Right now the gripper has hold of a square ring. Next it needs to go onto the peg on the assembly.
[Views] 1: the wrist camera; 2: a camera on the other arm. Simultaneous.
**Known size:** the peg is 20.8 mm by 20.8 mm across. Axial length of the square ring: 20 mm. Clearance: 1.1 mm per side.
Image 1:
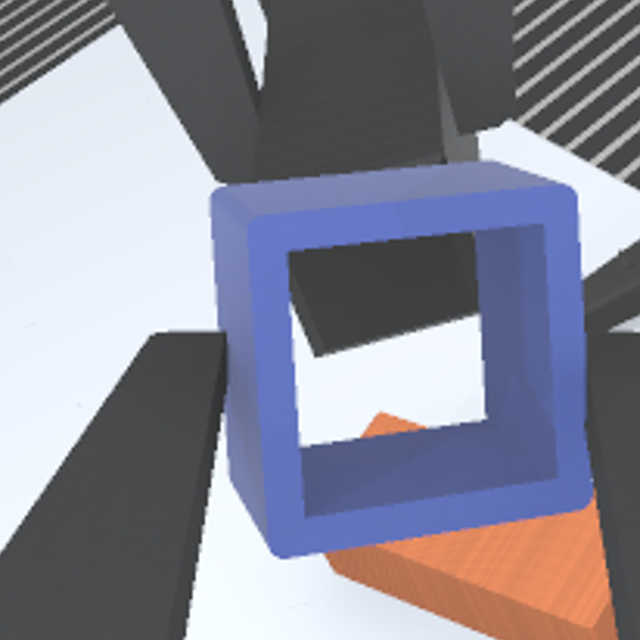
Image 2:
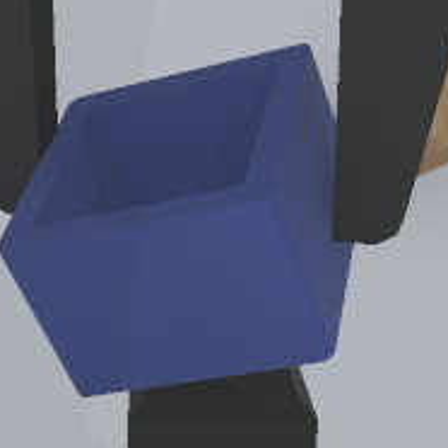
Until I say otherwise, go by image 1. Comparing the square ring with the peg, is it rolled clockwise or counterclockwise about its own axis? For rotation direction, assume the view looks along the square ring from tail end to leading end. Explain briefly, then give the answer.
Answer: Across its leading end, its midline runs from (358, 172) to (377, 467)
Matched to the peg, that would run from (314, 183) to (420, 454)
So it's rolled about 18° clockwise
=> Clockwise
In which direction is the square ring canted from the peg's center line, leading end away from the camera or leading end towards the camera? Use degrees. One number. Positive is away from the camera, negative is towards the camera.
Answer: 25
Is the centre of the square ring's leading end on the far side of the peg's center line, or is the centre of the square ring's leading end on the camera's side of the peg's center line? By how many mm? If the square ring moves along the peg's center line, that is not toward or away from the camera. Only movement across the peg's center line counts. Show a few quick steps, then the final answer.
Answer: Image 1: leading end at (368, 321), peg at (377, 269)
Image 2: leading end at (225, 293), peg at (218, 373)
Let g be the gap along the axis, d the offset away from image 1's camera, and s the offset to the right in image 1
s ≈ -1.0 mm
In image 1 it looks 5.0 mm out along the axis: 0.58 g + 0.81 d = 5.0
In image 2 it looks 9.0 mm out along the axis: 0.95 g + 0.3 d + 0.08 s = 9.0
Solving: g = 9.8 mm, d = -0.9 mm
=> Camera's side, 0.9 mm
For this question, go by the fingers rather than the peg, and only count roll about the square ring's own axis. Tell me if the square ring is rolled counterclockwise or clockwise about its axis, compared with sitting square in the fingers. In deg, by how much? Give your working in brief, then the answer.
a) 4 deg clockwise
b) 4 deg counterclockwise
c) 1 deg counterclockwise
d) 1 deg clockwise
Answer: Across its leading end, its midline runs from (358, 172) to (377, 467)
Square in the fingers, that would run from (368, 171) to (367, 469)
So it's rolled about 4° counterclockwise
=> b
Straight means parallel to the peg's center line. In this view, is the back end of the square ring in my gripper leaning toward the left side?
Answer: No
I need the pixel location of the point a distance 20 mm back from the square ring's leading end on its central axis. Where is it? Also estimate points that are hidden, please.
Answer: (425, 367)
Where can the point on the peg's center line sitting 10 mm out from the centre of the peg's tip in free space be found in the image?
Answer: (378, 329)
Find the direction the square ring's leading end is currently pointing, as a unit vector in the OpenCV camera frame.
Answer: [-0.29, -0.06, 0.96]
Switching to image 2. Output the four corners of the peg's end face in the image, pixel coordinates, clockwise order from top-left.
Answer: (146, 352), (283, 350), (297, 396), (145, 398)
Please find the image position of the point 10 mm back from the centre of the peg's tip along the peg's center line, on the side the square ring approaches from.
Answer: (218, 289)
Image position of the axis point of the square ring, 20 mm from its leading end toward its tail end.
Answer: (160, 145)
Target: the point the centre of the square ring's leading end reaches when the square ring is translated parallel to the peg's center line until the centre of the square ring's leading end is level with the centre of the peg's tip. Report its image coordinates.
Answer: (225, 376)
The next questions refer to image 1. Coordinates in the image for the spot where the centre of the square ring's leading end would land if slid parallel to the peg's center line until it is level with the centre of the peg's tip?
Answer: (367, 262)
